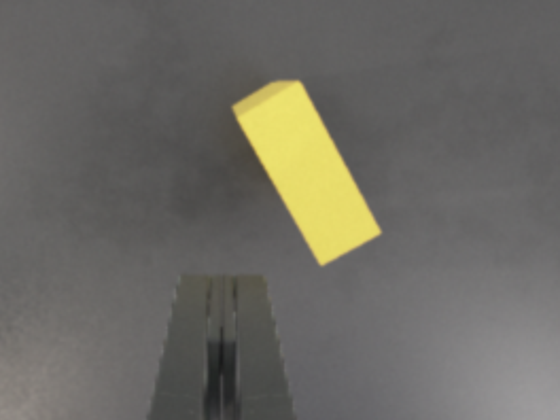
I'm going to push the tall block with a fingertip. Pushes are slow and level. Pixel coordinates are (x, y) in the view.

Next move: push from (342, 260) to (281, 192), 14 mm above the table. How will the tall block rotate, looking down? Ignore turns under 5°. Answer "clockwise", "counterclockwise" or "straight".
clockwise
